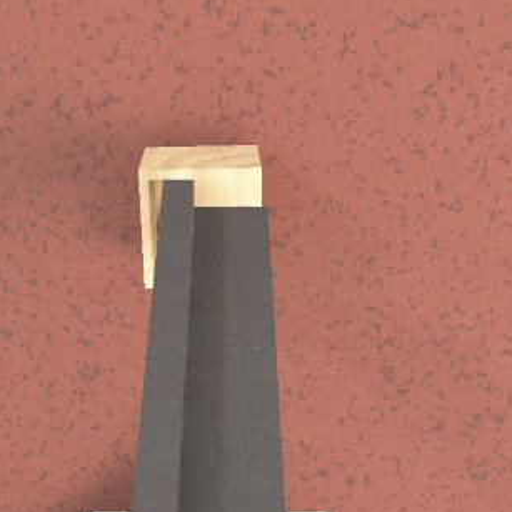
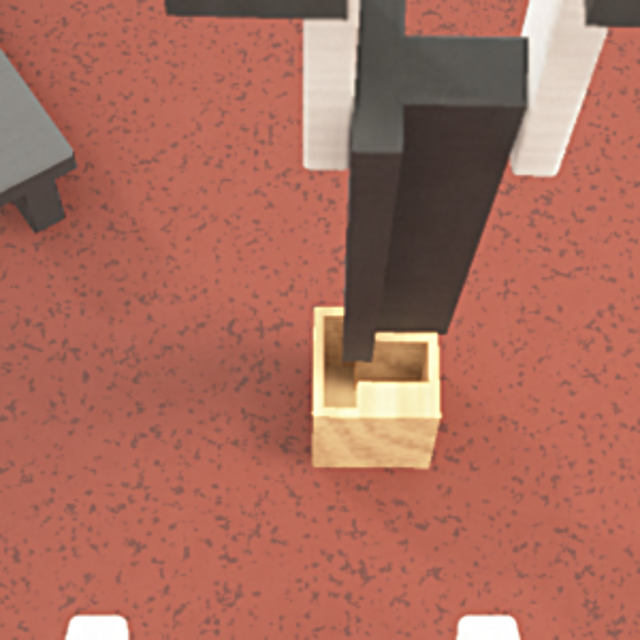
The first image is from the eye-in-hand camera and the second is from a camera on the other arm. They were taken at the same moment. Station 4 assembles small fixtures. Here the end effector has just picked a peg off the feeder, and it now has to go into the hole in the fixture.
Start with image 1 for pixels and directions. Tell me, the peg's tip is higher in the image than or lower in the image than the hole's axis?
higher
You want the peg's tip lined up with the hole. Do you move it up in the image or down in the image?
down
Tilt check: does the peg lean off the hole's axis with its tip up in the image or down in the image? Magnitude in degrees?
16° up
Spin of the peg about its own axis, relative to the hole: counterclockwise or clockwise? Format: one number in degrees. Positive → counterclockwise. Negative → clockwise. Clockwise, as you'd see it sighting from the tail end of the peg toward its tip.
-1
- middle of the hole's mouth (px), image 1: [201, 229]
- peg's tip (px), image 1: [216, 224]
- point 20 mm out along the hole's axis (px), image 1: [200, 264]
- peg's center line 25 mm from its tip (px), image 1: [214, 312]
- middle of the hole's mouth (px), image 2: [376, 361]
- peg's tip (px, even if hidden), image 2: [394, 313]
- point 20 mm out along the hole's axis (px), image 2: [383, 297]
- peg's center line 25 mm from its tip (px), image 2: [404, 264]
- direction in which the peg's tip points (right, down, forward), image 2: [0.03, 0.11, 0.99]
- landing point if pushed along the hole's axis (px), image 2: [391, 343]
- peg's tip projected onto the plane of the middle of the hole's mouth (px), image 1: [215, 209]
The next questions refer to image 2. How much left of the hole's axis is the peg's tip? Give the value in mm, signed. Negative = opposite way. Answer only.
-2.2
